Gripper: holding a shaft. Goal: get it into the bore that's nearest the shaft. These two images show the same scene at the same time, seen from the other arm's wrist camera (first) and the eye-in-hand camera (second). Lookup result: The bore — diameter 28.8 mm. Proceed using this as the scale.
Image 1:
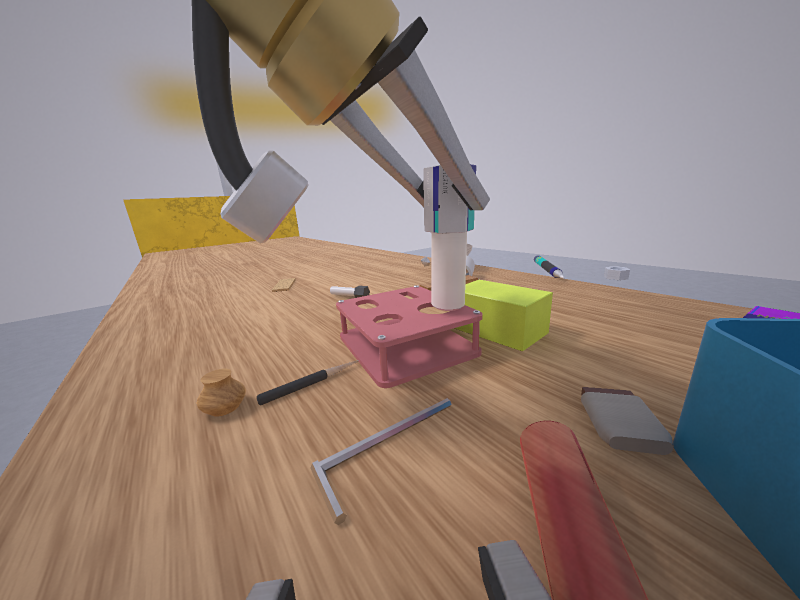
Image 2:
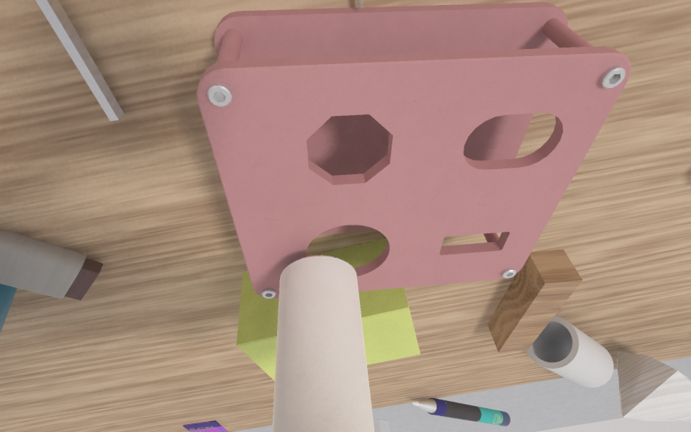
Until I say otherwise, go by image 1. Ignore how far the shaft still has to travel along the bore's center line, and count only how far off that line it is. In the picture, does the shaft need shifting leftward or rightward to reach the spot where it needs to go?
It needs shifting leftward.
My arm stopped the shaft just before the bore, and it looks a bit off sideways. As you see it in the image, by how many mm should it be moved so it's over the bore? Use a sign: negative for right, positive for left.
+10.8 mm
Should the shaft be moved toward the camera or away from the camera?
away from the camera
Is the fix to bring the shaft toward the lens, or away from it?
Away from the lens, 5.3 mm.
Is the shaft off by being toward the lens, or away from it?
Toward the lens, 5.3 mm.
